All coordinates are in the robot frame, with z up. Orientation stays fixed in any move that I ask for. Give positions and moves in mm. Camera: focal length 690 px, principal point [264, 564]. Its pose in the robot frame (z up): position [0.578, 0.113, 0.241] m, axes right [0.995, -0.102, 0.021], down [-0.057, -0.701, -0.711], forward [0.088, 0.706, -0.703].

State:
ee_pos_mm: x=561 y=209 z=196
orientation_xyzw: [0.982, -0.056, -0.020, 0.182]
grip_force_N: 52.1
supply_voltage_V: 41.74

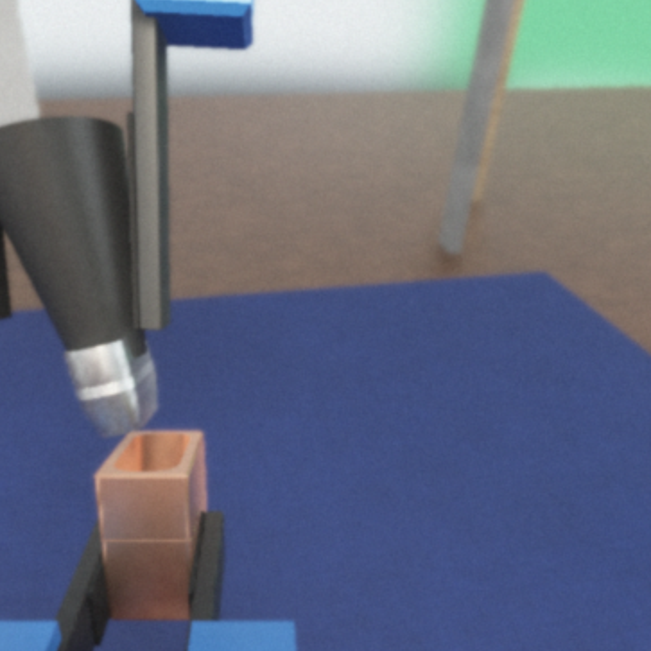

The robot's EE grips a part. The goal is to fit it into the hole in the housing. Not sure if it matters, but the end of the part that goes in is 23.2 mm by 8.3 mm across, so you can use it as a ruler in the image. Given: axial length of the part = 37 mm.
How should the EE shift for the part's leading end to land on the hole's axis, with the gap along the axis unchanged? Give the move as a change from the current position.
x=3 y=5 z=-2

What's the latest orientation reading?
[0.982, -0.056, -0.020, 0.182]
